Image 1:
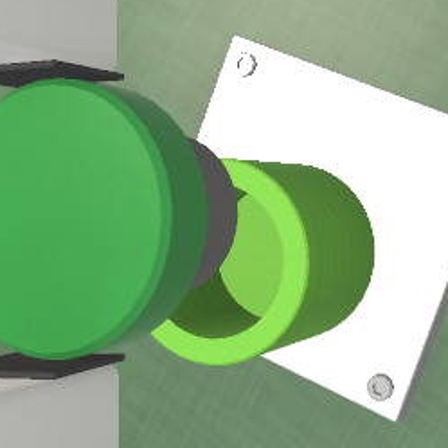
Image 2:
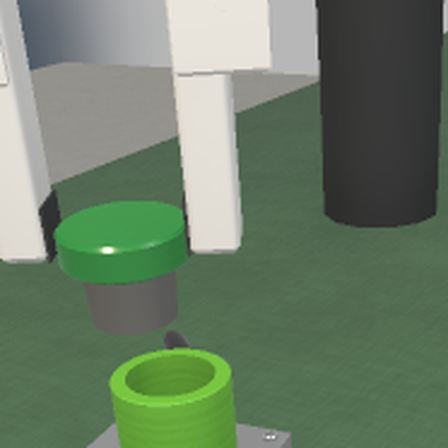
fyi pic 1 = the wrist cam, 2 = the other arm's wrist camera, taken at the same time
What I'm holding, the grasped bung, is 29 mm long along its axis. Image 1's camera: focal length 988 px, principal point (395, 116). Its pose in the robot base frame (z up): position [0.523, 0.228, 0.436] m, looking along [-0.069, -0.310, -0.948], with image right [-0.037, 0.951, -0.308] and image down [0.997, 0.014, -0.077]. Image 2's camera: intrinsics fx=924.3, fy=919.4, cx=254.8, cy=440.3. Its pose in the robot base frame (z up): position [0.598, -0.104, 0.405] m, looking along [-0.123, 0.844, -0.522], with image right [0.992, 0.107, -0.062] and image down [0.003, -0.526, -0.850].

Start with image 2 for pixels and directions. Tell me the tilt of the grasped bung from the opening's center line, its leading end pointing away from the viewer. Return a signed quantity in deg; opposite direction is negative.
3
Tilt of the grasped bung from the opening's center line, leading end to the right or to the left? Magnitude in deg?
0°
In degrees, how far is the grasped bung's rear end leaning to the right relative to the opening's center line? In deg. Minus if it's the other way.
0
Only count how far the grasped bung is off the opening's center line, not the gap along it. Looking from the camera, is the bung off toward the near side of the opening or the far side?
Far side
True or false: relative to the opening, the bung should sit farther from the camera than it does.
False
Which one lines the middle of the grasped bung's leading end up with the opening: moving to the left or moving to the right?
Right
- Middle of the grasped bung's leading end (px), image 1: (167, 213)
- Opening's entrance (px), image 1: (212, 260)
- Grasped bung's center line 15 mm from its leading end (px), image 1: (110, 215)
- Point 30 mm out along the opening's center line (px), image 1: (116, 272)
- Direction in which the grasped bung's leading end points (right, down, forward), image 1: [0.35, 0.07, 0.93]
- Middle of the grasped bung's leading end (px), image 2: (135, 314)
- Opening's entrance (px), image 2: (170, 375)
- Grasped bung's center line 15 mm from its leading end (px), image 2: (128, 268)
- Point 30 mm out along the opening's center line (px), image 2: (158, 282)
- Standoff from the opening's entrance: 19.2 mm
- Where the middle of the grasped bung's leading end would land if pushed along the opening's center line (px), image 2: (143, 372)
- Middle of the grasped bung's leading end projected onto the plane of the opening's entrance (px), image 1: (224, 211)
